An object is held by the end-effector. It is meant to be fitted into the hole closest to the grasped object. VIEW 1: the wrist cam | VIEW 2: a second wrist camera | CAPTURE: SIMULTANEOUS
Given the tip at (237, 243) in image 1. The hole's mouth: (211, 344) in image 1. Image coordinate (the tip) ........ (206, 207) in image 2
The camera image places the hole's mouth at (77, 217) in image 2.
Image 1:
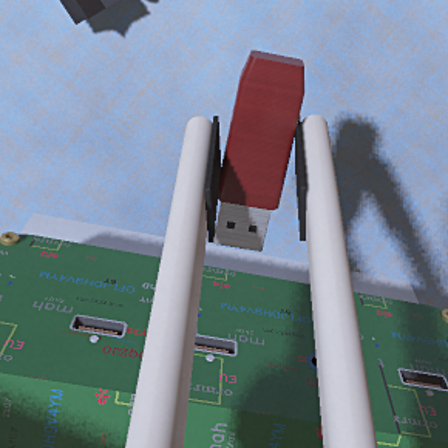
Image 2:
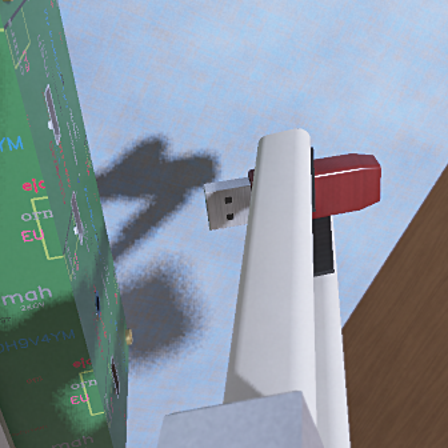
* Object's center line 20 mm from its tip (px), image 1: (253, 167)
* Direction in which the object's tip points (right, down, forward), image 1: [-0.21, 0.95, 0.23]
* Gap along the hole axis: 31.9 mm
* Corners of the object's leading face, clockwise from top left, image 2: (202, 183), (204, 193), (209, 231), (208, 221)
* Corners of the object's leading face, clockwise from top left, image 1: (213, 235), (261, 243), (261, 252), (212, 244)
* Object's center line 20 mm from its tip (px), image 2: (281, 194)

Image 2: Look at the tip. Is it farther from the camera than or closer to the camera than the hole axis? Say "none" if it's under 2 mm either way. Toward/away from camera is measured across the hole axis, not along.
Closer
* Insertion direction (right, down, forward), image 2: [-0.96, 0.12, -0.24]
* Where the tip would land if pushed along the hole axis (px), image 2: (75, 228)

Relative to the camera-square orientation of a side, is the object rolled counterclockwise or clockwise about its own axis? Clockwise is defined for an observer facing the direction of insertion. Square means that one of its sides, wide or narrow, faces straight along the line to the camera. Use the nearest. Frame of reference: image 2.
Counterclockwise
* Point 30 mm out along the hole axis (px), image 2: (197, 199)
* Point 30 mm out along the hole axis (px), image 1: (235, 241)
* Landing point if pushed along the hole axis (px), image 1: (210, 355)

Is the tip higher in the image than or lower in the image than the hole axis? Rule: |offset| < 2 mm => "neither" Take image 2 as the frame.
Lower
